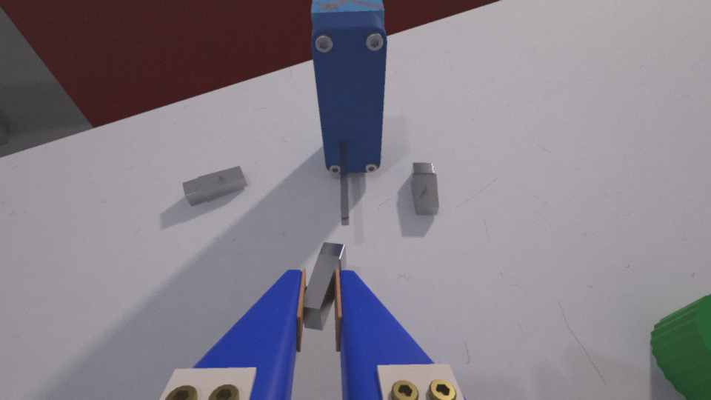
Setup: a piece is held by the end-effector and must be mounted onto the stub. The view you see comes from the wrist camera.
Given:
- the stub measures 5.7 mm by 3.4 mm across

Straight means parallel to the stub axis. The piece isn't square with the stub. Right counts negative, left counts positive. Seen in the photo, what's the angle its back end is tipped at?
14°
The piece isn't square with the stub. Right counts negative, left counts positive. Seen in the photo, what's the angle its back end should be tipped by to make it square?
-14°
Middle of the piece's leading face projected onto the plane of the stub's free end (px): [335, 227]
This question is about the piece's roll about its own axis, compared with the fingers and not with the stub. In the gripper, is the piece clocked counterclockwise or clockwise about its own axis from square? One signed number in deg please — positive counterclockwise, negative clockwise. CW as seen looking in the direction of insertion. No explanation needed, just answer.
6
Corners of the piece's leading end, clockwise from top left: [323, 241], [345, 243], [346, 264], [325, 262]
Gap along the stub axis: 13 mm
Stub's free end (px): [345, 222]
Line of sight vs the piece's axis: 45°
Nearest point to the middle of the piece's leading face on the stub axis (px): [345, 248]
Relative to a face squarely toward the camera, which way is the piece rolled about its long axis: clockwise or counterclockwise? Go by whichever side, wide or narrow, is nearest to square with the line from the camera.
Counterclockwise
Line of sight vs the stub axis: 53°
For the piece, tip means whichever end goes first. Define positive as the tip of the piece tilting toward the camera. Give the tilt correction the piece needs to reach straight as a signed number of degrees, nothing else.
16
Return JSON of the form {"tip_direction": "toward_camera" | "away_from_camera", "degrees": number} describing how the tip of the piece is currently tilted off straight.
{"tip_direction": "away_from_camera", "degrees": 16}
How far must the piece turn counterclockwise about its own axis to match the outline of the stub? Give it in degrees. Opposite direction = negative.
-2
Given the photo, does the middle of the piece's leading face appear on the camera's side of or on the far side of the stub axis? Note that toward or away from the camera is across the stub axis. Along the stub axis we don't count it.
Far side
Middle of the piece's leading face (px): [335, 253]
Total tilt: 21°
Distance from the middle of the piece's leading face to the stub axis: 6 mm
